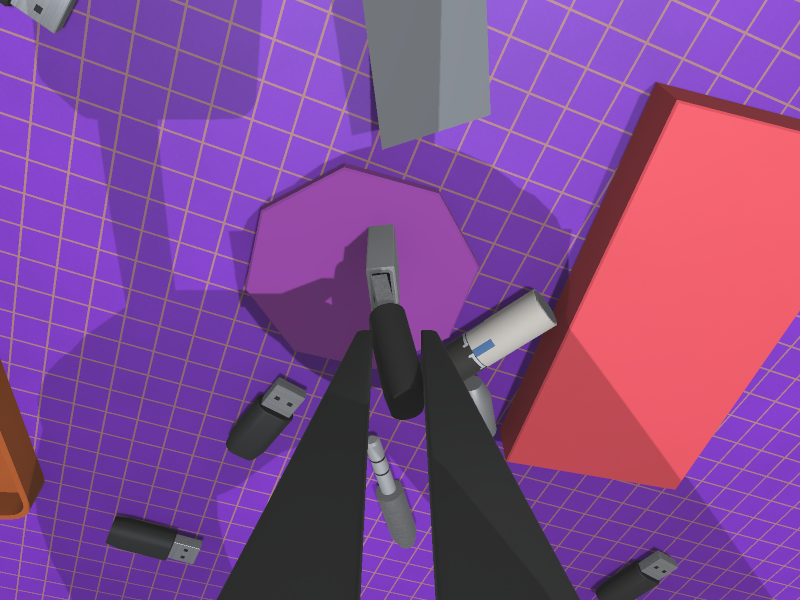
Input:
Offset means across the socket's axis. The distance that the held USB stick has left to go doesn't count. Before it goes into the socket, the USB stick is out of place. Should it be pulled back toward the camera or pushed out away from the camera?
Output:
Pushed out

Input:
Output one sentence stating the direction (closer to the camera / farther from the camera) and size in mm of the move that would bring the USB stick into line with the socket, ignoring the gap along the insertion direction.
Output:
Move it 4 mm farther from the camera.

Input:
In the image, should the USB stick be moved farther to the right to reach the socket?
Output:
Yes

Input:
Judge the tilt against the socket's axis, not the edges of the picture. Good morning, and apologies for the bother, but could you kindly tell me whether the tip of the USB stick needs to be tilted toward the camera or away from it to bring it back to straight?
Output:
Away

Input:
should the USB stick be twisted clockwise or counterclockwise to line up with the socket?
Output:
counterclockwise

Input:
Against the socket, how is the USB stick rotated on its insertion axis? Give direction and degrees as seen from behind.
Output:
Clockwise 5.6°

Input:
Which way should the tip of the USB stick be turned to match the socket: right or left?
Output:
Right

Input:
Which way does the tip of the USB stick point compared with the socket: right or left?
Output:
Left
